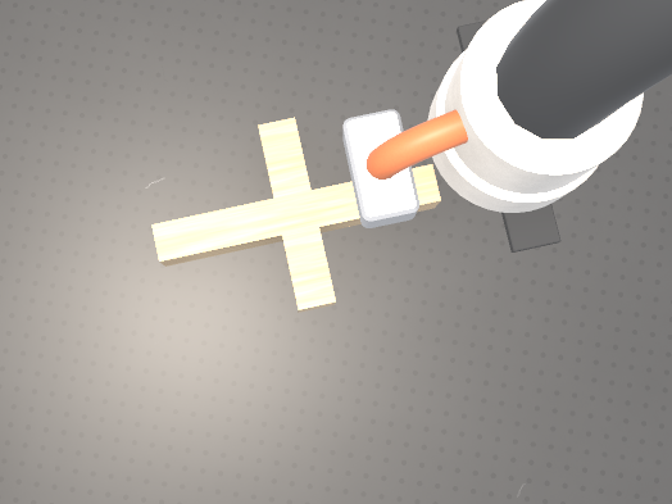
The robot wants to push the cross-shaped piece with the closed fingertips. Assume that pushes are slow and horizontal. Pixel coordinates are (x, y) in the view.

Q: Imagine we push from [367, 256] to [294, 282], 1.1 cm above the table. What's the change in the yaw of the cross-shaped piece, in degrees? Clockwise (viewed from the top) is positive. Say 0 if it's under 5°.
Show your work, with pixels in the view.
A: In the view, it goes mostly left.
The center of mass is at [296, 216].
The push's line passes below the center of mass.
Pushing left, below the center of mass, turns it clockwise.
Answer: 20
